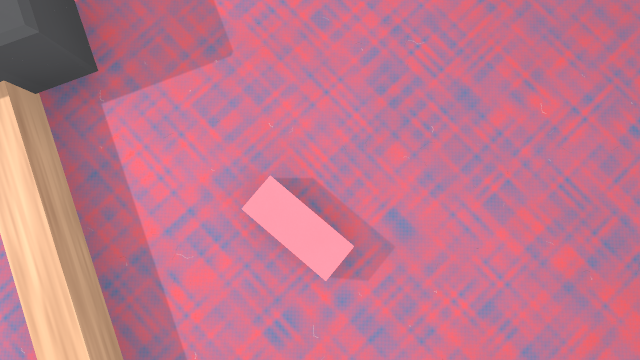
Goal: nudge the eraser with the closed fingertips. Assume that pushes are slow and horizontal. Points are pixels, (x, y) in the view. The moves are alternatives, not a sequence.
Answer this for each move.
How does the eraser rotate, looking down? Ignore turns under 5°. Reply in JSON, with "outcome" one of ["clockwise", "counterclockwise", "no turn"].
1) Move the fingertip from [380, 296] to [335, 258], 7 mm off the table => {"outcome": "no turn"}
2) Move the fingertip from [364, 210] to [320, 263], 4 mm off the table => {"outcome": "clockwise"}
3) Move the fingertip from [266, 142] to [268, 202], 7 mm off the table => {"outcome": "counterclockwise"}
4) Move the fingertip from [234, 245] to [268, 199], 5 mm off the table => {"outcome": "clockwise"}
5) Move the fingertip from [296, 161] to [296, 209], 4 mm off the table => {"outcome": "counterclockwise"}
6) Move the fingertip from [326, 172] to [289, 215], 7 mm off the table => {"outcome": "counterclockwise"}
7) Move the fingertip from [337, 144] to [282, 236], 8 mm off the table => {"outcome": "counterclockwise"}
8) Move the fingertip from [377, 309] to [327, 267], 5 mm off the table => {"outcome": "no turn"}
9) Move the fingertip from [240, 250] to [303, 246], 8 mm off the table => {"outcome": "counterclockwise"}
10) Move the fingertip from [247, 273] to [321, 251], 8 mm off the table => {"outcome": "counterclockwise"}
